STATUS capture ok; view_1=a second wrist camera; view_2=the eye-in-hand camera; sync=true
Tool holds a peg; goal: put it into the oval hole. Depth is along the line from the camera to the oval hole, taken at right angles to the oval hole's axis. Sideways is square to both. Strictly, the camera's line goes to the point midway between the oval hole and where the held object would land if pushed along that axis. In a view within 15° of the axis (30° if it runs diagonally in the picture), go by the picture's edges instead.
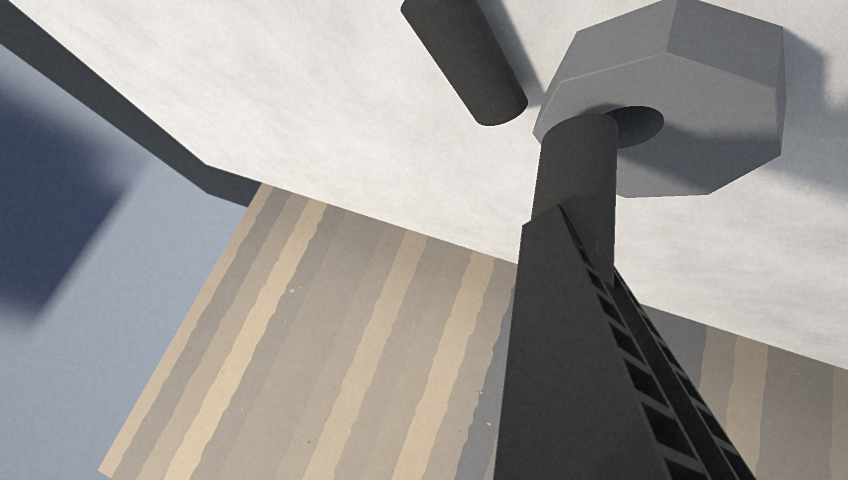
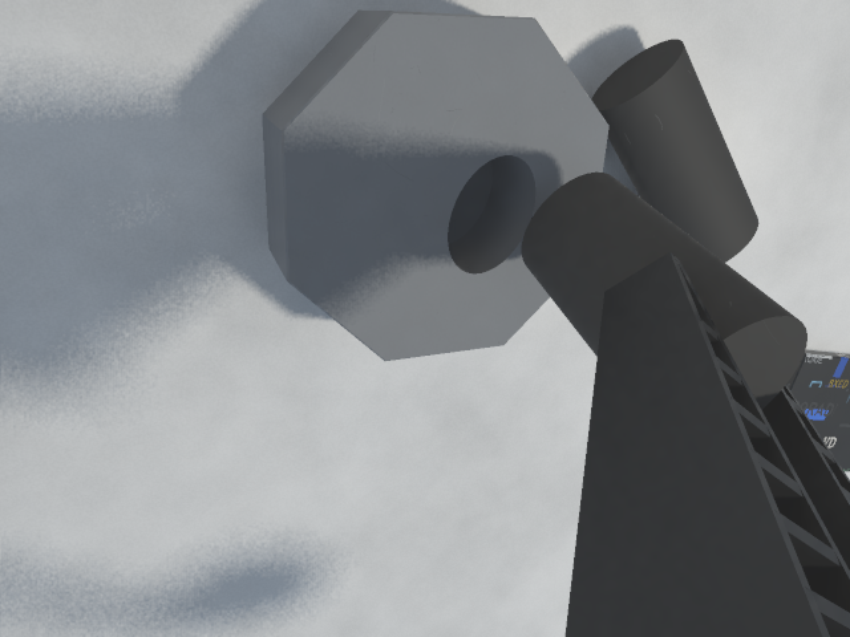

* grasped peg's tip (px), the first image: (577, 136)
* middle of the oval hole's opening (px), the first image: (622, 129)
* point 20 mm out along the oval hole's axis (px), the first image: (614, 162)
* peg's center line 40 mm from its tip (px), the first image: (571, 204)
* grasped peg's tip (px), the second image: (571, 224)
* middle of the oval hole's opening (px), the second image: (492, 216)
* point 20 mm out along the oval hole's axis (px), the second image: (523, 234)
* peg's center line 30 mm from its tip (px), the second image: (617, 271)
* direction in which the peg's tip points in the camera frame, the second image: [-0.24, -0.52, 0.82]
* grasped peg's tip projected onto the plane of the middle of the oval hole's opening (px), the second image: (549, 213)
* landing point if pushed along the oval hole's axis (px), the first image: (583, 115)
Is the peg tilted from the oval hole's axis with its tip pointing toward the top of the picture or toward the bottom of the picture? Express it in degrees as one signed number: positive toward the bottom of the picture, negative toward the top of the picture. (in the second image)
-10
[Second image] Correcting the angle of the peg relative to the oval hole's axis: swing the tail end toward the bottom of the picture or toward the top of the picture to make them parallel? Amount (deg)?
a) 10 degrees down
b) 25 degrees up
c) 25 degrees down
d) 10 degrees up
d
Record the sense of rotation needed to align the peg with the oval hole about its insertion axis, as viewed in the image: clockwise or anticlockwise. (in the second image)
anticlockwise
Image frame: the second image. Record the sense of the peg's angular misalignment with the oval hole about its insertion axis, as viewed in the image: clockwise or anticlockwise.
clockwise
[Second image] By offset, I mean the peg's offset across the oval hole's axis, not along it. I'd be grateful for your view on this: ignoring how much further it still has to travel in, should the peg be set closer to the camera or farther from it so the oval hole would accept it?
closer
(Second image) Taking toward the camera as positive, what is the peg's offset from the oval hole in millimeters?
-17.9 mm
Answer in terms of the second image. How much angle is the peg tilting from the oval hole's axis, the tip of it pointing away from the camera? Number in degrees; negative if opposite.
2
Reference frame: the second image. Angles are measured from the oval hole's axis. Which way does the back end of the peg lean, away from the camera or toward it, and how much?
Toward the camera, 2 degrees.
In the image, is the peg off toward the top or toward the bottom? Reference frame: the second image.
Top
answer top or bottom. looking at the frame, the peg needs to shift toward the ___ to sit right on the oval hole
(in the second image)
bottom
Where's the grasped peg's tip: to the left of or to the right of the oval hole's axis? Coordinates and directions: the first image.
left
